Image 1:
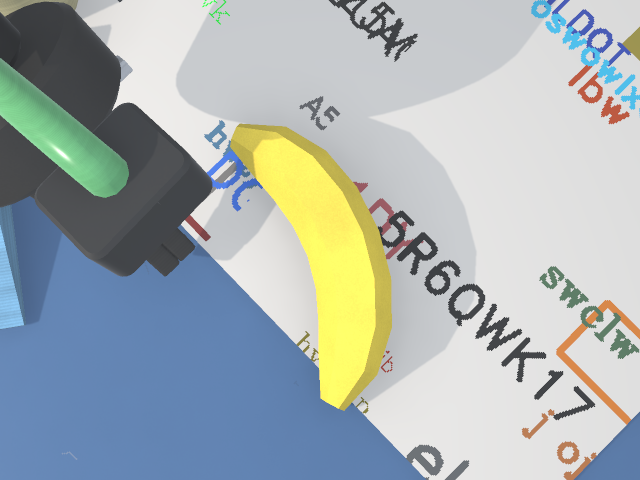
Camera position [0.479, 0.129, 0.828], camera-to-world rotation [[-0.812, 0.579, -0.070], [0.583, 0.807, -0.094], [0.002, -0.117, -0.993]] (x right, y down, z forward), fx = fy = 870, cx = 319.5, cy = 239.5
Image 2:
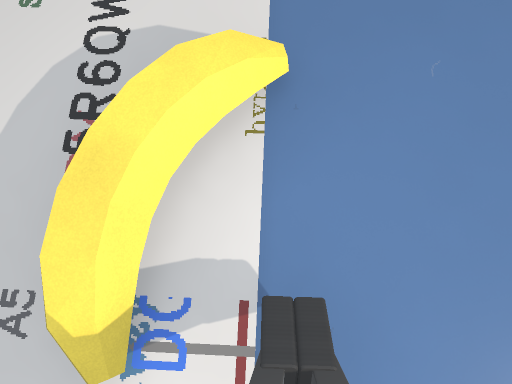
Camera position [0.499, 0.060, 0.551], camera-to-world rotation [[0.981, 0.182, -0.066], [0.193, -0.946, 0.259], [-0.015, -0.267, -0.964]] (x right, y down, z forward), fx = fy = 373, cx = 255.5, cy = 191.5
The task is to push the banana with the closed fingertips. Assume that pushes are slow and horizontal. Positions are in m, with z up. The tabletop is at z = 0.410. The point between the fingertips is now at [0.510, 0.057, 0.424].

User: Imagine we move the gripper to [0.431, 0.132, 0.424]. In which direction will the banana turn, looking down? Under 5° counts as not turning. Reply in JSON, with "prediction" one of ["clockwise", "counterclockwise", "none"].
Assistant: {"prediction": "counterclockwise"}
